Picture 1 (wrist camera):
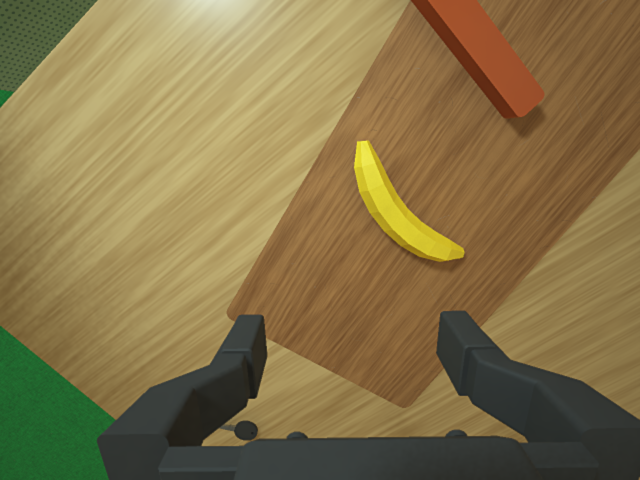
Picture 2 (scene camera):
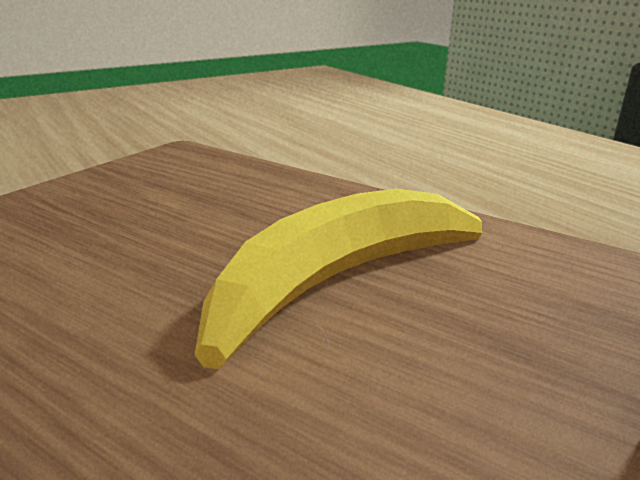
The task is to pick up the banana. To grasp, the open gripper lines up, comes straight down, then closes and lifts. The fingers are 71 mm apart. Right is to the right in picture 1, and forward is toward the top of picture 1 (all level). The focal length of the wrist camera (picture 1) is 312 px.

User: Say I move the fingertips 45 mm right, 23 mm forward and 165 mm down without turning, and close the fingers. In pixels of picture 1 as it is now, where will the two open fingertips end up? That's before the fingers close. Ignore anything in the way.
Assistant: [346, 205] and [426, 203]

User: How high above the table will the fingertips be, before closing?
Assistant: 9 mm

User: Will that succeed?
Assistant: Yes

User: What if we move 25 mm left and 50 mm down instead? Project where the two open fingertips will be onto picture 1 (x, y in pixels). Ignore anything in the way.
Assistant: [237, 284] and [362, 281]

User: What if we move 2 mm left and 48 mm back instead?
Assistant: [266, 425] and [420, 423]

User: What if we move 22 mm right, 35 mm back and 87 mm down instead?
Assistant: [321, 305] and [420, 304]

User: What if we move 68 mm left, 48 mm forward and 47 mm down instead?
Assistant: [144, 201] and [282, 198]
